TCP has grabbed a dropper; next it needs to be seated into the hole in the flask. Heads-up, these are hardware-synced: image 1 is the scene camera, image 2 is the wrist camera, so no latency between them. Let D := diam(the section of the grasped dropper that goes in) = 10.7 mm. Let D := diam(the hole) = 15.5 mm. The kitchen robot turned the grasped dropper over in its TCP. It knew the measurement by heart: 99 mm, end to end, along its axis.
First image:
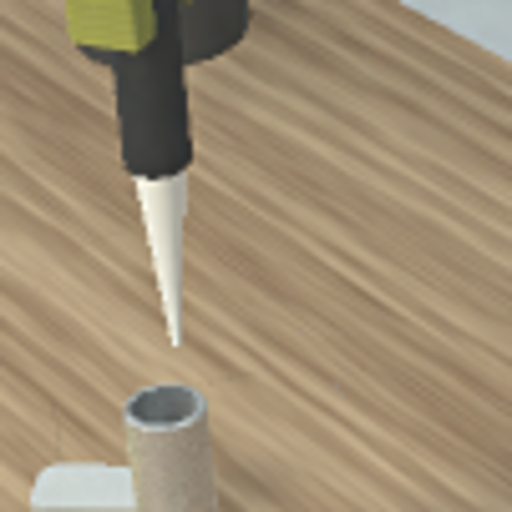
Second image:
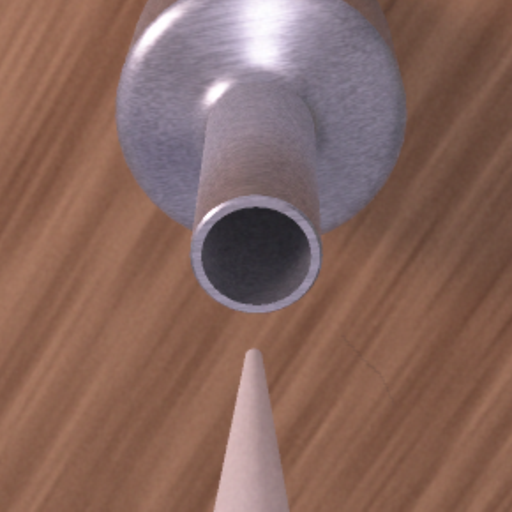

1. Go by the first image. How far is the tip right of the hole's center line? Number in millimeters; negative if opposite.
+4.5
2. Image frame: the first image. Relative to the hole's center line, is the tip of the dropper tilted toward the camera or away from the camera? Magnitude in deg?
Toward, 1°
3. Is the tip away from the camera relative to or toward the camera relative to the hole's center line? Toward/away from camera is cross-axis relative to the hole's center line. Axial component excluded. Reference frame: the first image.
Toward
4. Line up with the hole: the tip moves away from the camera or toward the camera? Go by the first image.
Away
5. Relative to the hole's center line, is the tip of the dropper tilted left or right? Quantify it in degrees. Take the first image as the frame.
0°
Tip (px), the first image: (178, 344)
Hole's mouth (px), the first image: (164, 405)
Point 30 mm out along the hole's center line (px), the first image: (150, 291)
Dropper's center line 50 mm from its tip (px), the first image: (156, 142)
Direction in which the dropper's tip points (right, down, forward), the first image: [0.10, 0.82, 0.57]
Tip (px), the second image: (253, 355)
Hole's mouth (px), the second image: (256, 256)
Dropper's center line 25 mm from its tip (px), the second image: (252, 476)
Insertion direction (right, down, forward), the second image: [0.00, -0.34, 0.94]
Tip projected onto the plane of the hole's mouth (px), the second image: (255, 290)
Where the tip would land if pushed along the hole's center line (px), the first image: (185, 410)
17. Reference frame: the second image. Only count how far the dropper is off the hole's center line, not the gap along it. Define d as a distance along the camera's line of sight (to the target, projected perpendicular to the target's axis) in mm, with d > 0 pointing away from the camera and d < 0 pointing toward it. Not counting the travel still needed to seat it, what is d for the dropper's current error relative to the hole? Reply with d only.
5.3
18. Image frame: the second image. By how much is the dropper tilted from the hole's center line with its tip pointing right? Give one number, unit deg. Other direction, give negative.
-1
